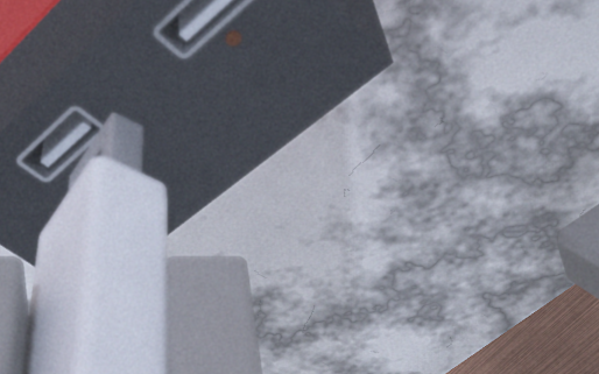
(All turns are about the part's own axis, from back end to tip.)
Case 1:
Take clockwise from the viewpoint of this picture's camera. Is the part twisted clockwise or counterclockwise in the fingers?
clockwise
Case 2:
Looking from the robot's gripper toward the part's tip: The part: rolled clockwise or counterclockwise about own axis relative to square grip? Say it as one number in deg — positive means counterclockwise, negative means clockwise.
-29
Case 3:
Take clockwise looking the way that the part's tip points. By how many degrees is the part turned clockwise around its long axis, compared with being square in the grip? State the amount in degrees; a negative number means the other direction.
29
